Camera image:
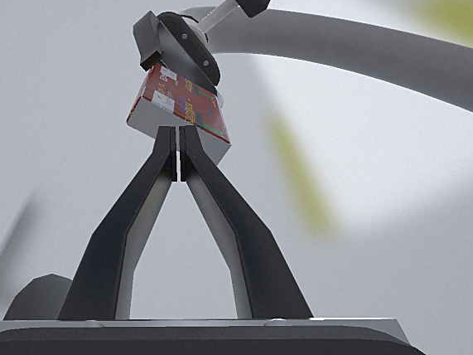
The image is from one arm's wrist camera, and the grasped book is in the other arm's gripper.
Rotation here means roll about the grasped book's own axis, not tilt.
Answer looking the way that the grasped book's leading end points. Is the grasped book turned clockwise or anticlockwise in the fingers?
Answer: Clockwise

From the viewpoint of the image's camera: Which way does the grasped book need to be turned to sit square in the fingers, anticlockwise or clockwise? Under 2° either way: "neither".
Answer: Clockwise

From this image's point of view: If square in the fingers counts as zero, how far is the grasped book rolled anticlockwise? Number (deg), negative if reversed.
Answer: 21

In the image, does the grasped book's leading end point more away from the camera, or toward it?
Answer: Toward
